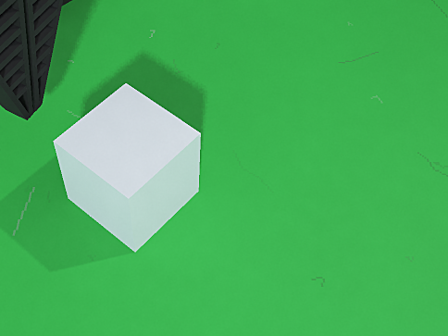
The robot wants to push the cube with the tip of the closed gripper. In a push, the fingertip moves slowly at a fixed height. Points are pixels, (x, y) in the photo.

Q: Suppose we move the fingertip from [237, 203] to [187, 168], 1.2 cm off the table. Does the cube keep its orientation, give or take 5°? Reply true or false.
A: false
